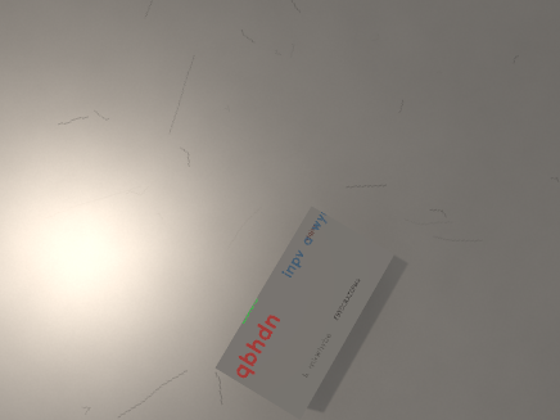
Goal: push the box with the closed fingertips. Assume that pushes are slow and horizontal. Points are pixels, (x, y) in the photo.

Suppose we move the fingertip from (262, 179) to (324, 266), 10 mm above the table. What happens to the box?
It slides, and turns clockwise by about 30° (seen from above).
